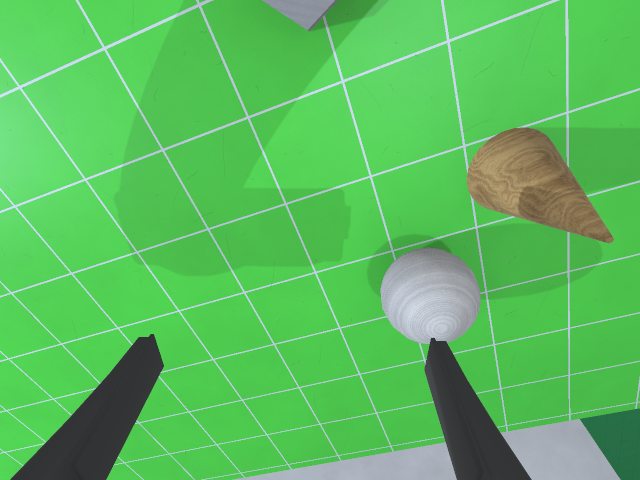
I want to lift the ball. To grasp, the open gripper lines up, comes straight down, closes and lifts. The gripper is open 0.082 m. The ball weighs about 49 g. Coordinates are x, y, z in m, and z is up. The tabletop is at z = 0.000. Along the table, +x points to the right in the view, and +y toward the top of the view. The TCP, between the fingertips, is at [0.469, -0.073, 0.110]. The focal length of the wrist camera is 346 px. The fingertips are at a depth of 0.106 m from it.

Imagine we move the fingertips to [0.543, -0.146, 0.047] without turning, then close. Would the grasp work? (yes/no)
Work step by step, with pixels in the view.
Open fingertips: [366, 359] and [513, 361]
Their height above the table: 0.047 m
Way in: clear.
Between the pads: nothing. They close 0.005 m to the side of it.
Answer: no
